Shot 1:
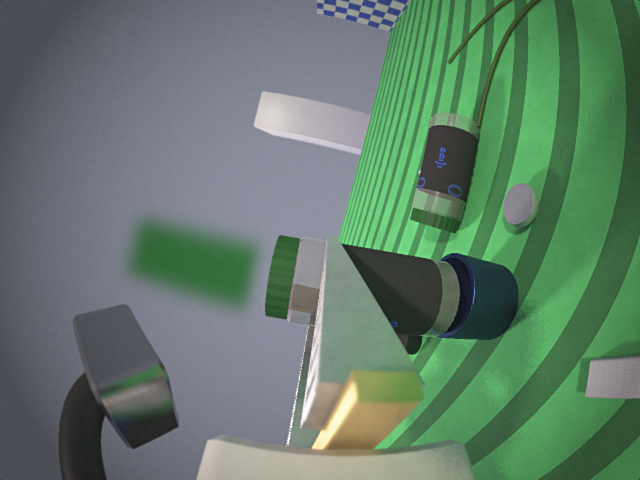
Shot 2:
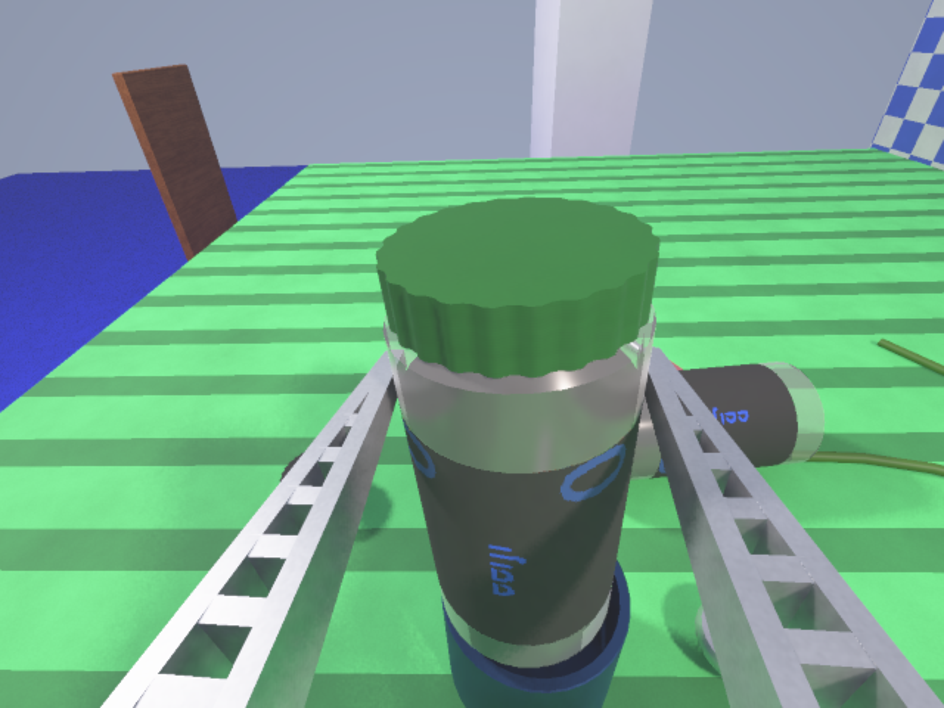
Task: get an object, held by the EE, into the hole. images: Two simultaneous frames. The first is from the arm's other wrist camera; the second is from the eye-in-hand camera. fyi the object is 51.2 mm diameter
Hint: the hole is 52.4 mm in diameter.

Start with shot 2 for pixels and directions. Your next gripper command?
Tilt the object's back end 3° right, pivoting on its leading end. Move the object 3.3 mm right and 1.2 mm away from the camera. Then guide it straight in.
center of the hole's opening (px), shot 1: [446, 295]
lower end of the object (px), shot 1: [438, 298]
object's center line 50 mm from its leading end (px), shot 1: [370, 290]
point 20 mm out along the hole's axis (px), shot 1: [422, 290]
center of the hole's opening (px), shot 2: [534, 584]
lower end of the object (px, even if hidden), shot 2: [523, 577]
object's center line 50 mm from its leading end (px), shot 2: [520, 468]
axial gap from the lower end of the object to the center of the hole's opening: 4.8 mm
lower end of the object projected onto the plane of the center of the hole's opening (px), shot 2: [523, 586]
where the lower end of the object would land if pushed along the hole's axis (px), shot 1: [444, 299]
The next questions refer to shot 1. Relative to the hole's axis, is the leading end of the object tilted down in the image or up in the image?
up
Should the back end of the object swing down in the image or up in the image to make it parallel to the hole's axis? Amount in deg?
up, 3°
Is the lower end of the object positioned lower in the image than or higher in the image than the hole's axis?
lower
